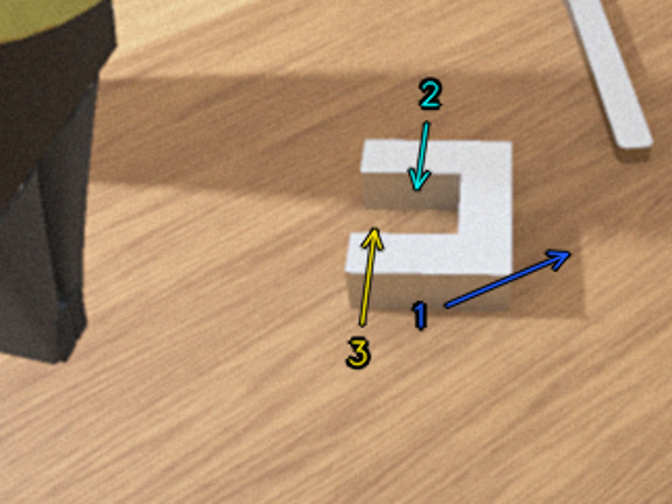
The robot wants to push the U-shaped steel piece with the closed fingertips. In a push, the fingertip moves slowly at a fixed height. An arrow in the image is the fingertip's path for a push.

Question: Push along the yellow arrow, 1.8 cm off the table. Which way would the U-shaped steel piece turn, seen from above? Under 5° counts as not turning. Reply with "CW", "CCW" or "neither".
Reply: CW
